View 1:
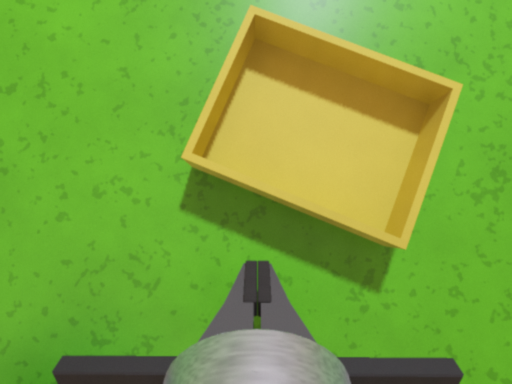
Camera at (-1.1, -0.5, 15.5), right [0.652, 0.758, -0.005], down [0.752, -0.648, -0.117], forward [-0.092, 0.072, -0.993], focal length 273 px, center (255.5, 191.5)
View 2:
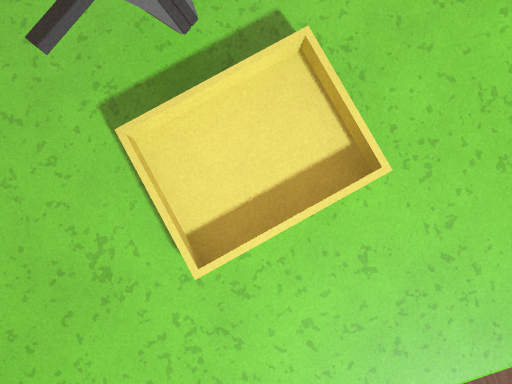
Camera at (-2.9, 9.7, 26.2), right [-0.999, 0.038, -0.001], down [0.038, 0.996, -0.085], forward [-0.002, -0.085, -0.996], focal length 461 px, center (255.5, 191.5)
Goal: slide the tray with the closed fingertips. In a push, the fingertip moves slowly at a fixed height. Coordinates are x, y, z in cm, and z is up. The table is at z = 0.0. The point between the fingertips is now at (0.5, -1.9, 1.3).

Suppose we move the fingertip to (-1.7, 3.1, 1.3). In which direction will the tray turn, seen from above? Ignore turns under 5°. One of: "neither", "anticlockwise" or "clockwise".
neither
